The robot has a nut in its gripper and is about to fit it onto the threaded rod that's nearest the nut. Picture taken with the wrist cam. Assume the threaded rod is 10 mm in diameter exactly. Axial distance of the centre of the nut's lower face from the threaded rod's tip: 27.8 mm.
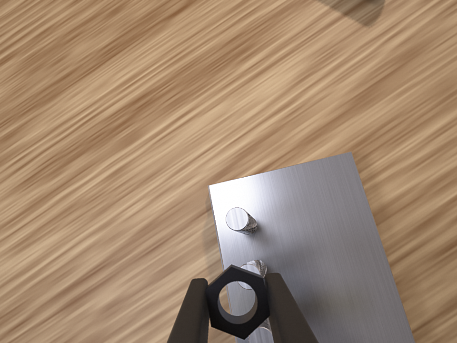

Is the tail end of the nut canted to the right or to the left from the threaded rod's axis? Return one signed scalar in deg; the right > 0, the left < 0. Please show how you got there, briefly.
Leading end at x=237, y=296
10 mm back along its center line: x=237, y=303
If it were straight, that would be at x=231, y=302
The difference has a component of 6.2 px to the right
At about 3.77 px/mm, that's 6.2 / 3.77 = 1.6 mm
Its tail end leans asin(1.6 / 10) = 9° that way, so its leading end points to the left
Final answer: 9

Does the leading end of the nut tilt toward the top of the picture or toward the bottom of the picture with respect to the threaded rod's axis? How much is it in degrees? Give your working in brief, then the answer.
Leading end at x=237, y=296
10 mm back along its center line: x=237, y=303
If it were straight, that would be at x=231, y=302
The difference has a component of 1.0 px toward the bottom of the picture
At about 4.12 px/mm, that's 1.0 / 4.12 = 0.2 mm
Its tail end leans asin(0.2 / 10) = 1° that way, so its leading end points toward the top of the picture
Final answer: 1° up

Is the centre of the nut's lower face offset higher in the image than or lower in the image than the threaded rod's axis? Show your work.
Leading end at x=237, y=296, threaded rod at x=248, y=276
Gap along the axis ≈ 27.8 mm
Pushed straight on, it lands at x=248, y=285
Its miss has a component of 8.4 px toward the bottom of the picture
Scale that way ≈ 2.75 px/mm
Offset = 8.4 / 2.75 = 3.1 mm
Final answer: Lower
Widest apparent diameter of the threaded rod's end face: 26 px
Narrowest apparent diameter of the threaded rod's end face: 24 px
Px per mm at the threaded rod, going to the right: 2.6
